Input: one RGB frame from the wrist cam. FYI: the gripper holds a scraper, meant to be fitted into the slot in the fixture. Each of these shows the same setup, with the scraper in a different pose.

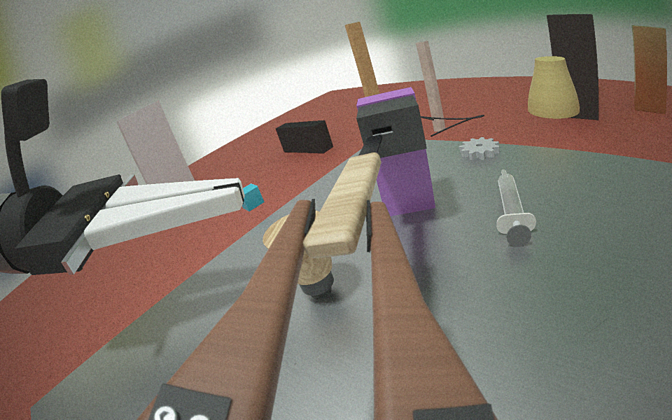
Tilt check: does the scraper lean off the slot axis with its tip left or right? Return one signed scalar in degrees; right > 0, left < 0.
6
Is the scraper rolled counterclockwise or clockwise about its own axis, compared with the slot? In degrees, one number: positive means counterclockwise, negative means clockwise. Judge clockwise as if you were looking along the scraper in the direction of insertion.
2
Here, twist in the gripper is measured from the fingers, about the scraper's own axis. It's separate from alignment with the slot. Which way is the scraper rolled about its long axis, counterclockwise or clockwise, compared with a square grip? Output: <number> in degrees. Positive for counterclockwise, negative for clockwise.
17
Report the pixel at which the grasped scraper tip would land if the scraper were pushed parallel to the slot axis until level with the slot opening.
x=375, y=134

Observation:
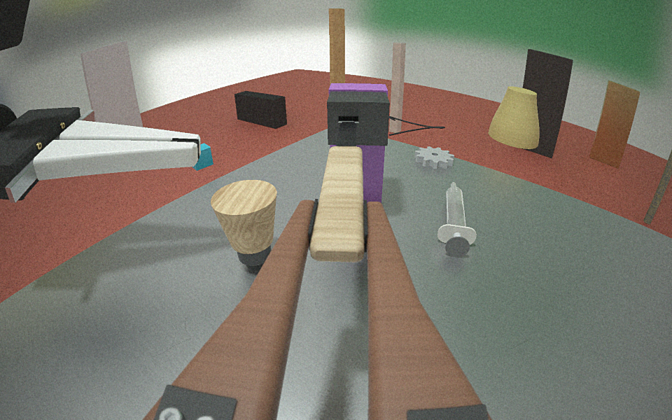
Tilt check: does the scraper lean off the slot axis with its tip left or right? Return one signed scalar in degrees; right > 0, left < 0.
0
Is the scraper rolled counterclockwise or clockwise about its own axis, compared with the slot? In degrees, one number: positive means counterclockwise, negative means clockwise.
0
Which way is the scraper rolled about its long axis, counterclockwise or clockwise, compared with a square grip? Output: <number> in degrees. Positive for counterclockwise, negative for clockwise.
0
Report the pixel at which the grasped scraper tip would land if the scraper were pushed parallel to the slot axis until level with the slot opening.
x=348, y=119

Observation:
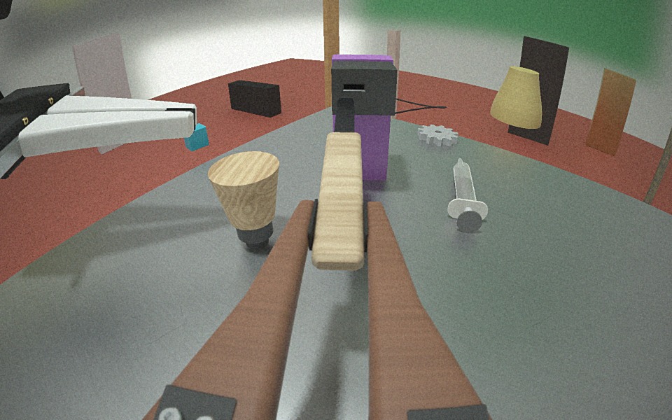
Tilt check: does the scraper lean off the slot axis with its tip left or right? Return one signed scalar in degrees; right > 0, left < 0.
0
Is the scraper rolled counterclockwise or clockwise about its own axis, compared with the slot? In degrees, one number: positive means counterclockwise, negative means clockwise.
0
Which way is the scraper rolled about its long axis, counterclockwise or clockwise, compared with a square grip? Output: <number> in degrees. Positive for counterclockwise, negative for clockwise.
0
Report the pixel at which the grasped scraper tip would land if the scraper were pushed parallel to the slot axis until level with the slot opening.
x=345, y=96
